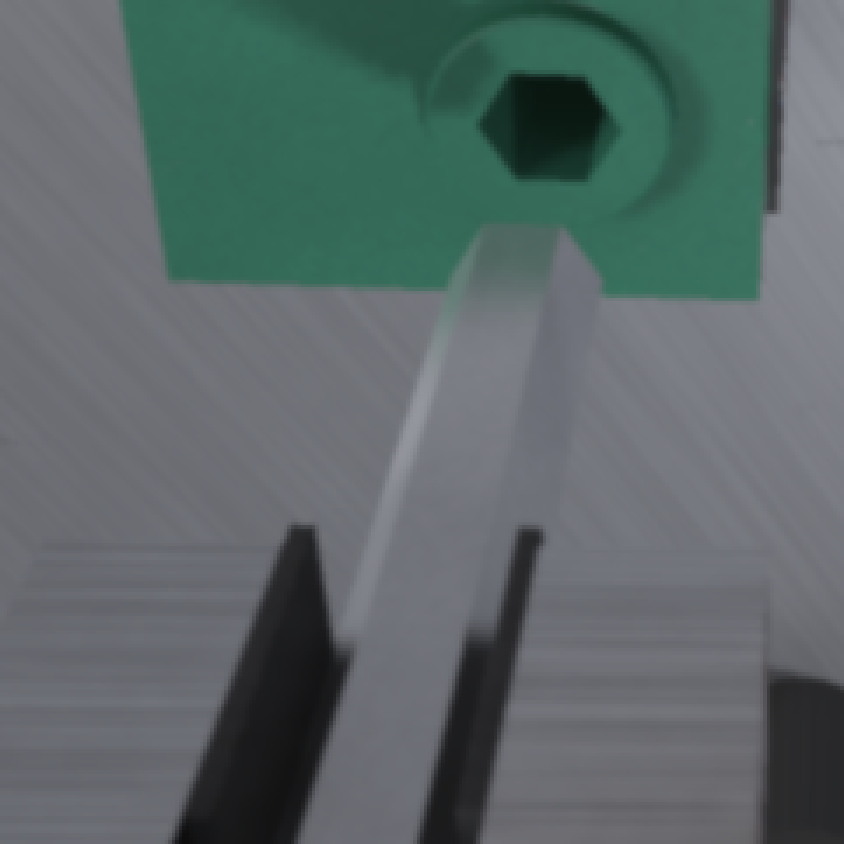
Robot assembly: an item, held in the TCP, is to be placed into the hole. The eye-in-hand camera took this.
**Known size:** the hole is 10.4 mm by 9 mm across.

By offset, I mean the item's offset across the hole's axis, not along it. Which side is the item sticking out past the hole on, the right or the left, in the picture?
right

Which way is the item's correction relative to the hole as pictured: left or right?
Left

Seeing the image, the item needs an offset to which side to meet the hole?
The left
